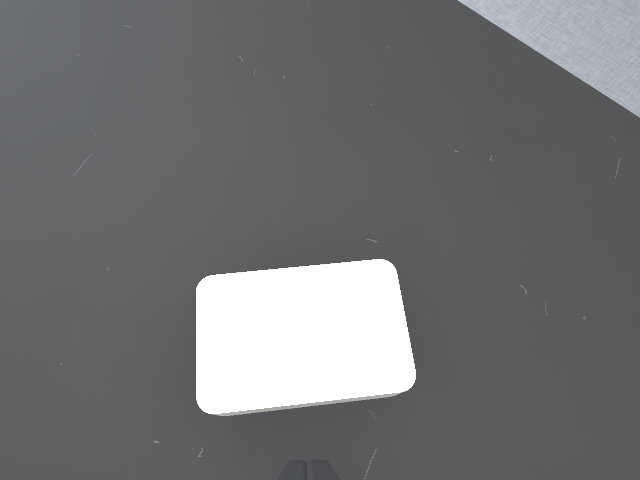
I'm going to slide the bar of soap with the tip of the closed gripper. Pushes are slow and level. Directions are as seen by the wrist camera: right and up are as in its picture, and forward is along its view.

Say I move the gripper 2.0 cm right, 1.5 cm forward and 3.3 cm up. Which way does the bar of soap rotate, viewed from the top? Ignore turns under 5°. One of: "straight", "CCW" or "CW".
CCW

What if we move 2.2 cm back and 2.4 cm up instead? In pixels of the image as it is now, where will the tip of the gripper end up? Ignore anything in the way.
[305, 433]
